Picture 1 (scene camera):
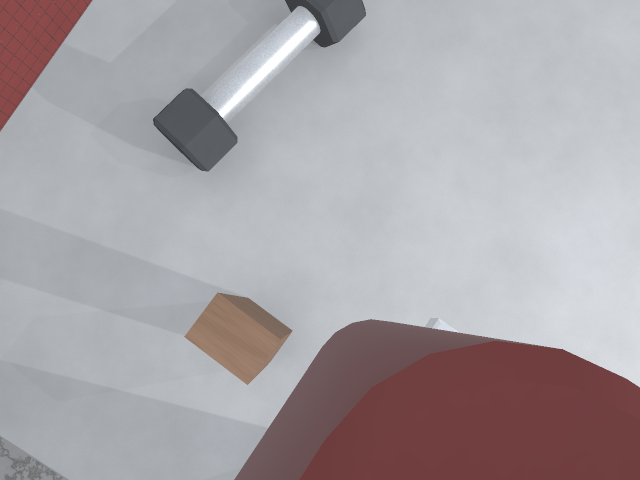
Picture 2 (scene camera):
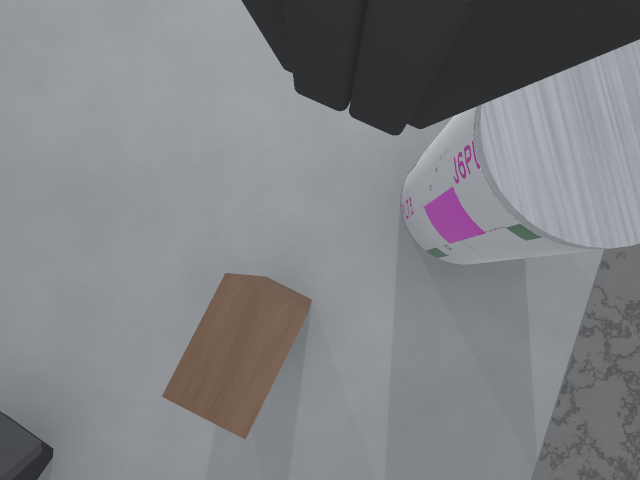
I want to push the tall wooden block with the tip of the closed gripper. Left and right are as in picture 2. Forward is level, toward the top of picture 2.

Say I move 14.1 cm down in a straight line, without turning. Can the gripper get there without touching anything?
Yes.
